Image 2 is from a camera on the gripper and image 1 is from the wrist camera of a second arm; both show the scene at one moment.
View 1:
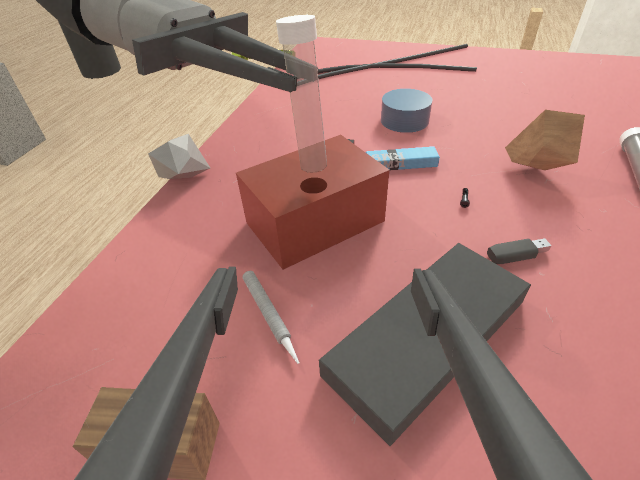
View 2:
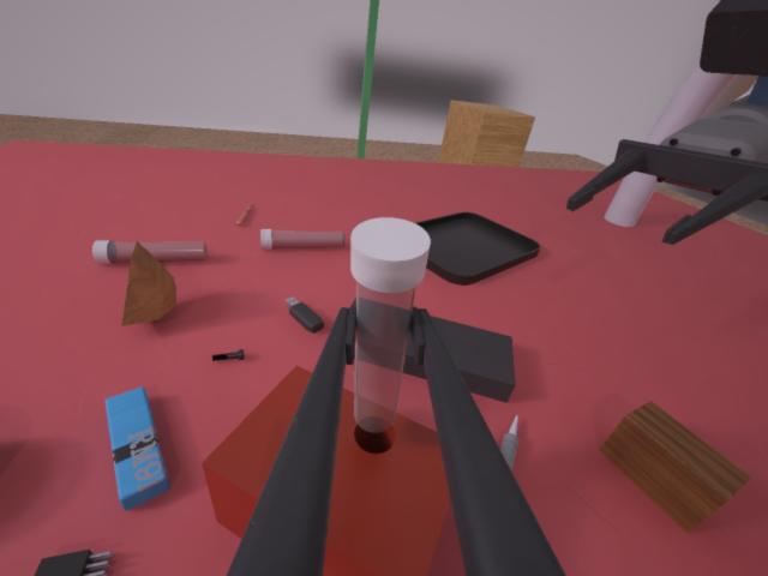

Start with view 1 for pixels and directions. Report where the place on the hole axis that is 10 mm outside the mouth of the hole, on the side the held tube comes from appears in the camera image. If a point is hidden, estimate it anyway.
(312, 173)

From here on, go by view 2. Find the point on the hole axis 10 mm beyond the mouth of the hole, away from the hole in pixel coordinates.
(377, 420)

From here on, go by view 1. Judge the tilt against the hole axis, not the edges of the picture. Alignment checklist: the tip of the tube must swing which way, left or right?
left

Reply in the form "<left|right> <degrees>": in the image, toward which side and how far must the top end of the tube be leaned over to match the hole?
right 4

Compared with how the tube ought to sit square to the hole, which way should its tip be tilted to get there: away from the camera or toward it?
Away from the camera

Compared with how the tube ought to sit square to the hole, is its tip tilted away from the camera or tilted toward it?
Toward it

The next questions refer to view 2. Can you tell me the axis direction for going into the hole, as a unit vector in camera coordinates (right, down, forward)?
[-0.12, 0.83, 0.54]

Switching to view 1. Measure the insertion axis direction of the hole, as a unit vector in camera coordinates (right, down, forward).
[0.04, 0.72, 0.69]

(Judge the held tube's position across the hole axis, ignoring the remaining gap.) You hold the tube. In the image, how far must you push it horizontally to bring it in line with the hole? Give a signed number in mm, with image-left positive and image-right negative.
+1 mm

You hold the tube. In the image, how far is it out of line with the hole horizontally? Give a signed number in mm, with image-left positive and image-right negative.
-1 mm

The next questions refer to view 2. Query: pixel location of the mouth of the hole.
(374, 434)

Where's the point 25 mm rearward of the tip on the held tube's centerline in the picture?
(377, 380)

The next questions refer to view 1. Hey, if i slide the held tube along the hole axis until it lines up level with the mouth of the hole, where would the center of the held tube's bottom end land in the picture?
(315, 184)

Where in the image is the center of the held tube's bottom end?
(314, 167)

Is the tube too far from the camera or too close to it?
Too far from the camera, by 1 mm.

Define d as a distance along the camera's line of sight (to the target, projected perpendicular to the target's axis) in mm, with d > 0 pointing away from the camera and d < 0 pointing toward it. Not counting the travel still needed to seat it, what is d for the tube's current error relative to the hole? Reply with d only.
1

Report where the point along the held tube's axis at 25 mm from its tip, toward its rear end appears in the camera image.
(309, 132)

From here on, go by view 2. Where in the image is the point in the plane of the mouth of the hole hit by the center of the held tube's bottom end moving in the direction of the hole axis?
(371, 433)

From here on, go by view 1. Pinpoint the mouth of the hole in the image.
(313, 185)

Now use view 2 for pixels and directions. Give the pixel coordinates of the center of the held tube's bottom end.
(374, 413)

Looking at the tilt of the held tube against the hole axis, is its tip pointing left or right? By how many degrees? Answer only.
3° right

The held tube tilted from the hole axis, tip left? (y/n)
no
